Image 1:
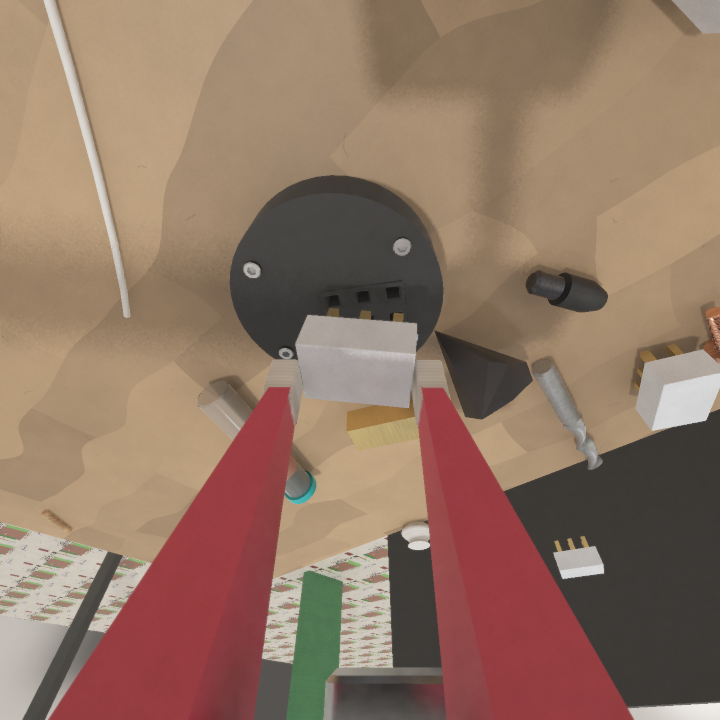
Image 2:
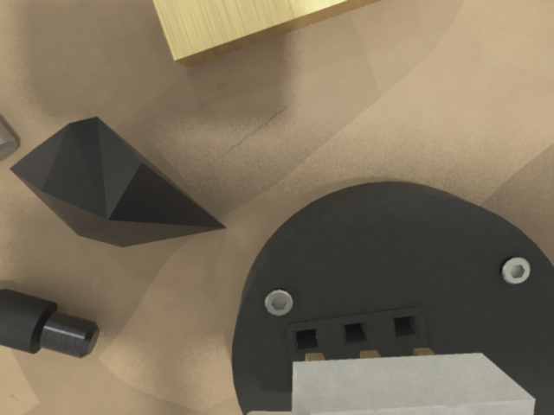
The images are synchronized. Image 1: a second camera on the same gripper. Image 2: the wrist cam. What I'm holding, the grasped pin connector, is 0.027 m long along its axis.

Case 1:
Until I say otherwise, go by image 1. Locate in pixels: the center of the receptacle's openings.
x=365, y=310
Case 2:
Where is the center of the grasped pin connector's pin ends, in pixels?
x=366, y=327
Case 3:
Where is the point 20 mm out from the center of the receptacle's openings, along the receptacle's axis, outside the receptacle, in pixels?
x=365, y=341
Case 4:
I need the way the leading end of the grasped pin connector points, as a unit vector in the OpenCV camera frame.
[0.13, -0.68, 0.72]
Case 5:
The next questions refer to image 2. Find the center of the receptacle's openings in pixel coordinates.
x=358, y=356
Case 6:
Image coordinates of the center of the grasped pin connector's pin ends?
x=366, y=383
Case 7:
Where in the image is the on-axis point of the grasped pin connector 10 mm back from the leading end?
x=382, y=411
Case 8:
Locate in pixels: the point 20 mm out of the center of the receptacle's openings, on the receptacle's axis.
x=376, y=407
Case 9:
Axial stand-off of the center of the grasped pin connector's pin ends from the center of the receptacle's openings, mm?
11.7 mm
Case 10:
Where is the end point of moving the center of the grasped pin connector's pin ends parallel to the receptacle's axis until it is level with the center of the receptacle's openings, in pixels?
x=357, y=356
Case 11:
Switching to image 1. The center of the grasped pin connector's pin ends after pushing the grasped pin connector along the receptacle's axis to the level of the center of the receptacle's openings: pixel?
x=366, y=310
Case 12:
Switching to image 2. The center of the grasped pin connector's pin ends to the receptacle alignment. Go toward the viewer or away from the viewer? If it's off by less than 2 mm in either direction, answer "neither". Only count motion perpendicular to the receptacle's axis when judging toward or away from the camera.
neither
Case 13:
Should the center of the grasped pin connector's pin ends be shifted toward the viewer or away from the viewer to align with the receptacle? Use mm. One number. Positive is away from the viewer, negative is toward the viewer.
0.2
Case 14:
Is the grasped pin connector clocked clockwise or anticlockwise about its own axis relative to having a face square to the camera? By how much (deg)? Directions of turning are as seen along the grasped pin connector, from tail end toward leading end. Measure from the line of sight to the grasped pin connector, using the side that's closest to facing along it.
clockwise, 30 degrees
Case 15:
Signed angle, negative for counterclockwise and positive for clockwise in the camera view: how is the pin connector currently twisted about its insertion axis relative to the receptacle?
9°
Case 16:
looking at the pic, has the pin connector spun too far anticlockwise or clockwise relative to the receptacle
clockwise
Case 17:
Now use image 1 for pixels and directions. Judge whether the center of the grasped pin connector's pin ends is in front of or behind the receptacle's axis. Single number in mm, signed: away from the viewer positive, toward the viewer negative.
0.1
